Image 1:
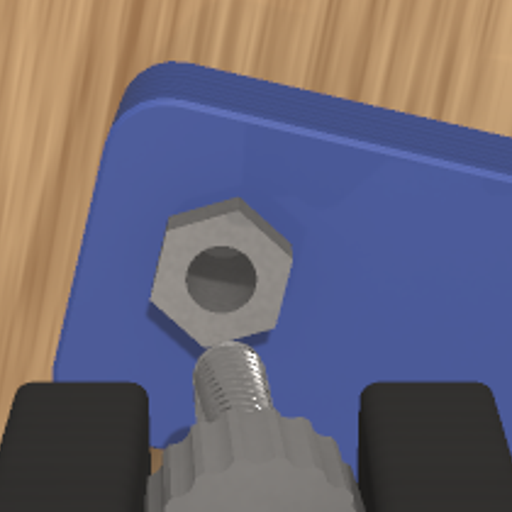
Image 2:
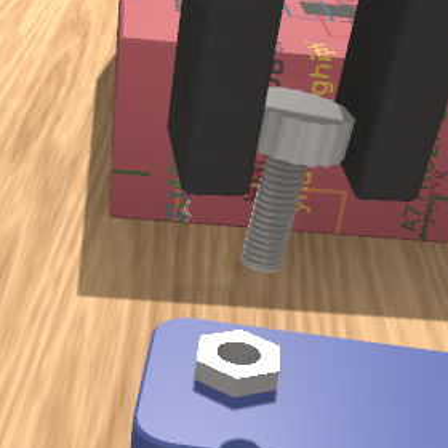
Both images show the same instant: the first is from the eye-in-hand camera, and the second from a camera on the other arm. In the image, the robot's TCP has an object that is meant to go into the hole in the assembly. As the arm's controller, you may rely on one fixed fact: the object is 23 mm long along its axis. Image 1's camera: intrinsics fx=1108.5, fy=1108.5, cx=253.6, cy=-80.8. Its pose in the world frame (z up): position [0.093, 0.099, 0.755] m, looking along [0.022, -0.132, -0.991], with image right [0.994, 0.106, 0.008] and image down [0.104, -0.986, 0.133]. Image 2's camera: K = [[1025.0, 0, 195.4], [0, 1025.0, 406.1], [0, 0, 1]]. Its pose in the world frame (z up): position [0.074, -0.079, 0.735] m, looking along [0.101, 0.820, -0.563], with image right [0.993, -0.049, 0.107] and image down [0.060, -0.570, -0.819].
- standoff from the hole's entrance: 15 mm
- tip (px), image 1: [228, 373]
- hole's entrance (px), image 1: [221, 279]

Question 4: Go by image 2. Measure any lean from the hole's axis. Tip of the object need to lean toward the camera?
No

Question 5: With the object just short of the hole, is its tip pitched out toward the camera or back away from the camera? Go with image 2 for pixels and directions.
Out toward the camera
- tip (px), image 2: [260, 263]
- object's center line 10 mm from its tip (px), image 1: [239, 445]
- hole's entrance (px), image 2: [239, 353]
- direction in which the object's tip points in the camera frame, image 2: [-0.20, 0.83, 0.53]
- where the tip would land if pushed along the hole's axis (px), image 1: [231, 286]
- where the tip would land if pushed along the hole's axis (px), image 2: [245, 355]
